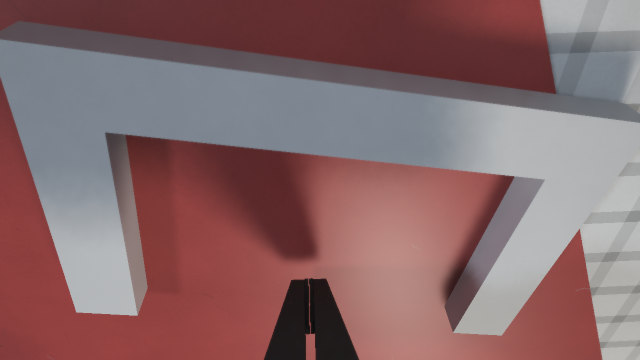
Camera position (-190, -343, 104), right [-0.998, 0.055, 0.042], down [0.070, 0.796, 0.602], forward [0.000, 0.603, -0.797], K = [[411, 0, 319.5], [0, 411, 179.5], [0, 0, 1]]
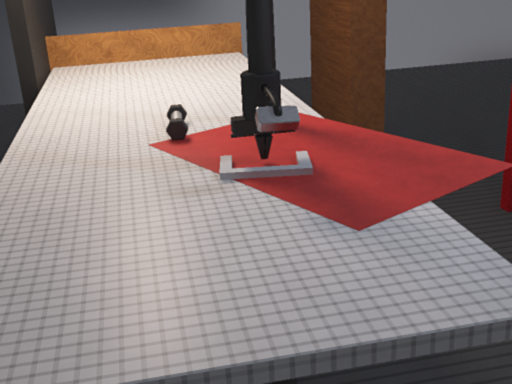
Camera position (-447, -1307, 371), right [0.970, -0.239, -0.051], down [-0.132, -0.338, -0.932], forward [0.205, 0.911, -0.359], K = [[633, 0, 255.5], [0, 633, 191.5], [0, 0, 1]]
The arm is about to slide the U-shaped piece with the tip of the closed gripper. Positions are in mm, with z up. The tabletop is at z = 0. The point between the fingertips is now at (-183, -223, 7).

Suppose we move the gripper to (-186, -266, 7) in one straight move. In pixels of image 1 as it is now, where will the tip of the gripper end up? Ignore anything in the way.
(306, 192)

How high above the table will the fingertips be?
7 mm

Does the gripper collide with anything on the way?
No
